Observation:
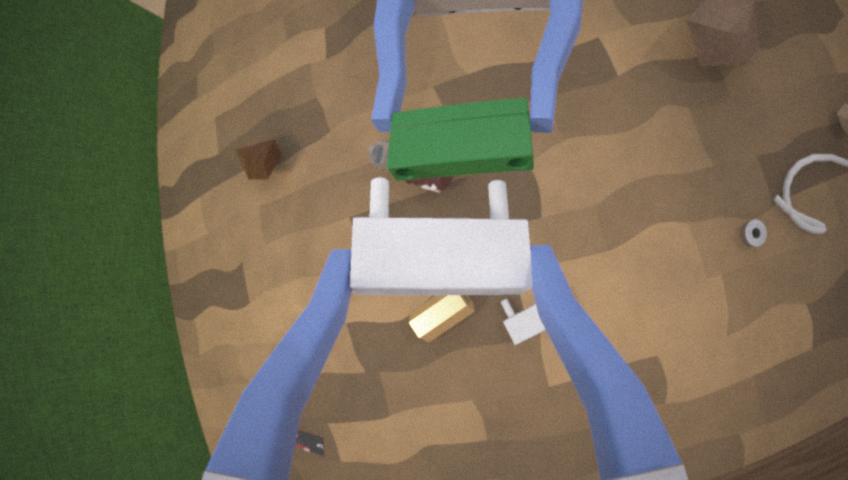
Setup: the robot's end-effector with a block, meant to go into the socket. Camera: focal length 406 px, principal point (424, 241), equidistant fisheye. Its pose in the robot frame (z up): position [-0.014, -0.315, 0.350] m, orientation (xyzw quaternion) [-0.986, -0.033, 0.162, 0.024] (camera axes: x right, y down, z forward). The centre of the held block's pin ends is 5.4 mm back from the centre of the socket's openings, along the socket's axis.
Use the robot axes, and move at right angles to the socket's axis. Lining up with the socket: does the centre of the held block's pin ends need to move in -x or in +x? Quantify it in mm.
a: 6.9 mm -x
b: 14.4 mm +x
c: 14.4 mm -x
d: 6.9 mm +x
d

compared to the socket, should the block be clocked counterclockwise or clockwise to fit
counterclockwise

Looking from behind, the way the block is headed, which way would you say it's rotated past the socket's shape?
Clockwise.

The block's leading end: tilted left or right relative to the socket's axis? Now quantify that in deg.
3° left

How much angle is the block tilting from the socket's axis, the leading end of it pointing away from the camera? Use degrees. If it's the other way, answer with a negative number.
-1

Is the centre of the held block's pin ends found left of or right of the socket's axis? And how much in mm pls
7.2 mm left

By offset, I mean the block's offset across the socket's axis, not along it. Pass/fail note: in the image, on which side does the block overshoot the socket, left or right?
Left

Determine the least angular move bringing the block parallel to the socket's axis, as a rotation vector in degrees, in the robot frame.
[-2, -1, -2]

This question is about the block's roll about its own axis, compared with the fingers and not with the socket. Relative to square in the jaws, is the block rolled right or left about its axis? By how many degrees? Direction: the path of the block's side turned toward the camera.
6° right

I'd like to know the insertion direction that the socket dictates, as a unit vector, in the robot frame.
[-0.12, 0.96, -0.26]

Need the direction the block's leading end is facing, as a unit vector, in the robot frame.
[-0.16, 0.96, -0.23]

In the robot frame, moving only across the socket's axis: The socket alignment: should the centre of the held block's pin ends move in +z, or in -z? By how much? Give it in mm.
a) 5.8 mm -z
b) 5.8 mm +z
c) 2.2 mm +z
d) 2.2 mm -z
d
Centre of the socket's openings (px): (460, 168)
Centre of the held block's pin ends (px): (439, 181)
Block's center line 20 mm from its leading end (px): (440, 236)
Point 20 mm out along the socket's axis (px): (459, 221)
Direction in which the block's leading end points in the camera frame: [-0.01, -0.95, 0.30]
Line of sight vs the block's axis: 64°
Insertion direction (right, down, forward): [0.04, -0.95, 0.31]
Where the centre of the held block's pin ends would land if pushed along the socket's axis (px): (439, 167)
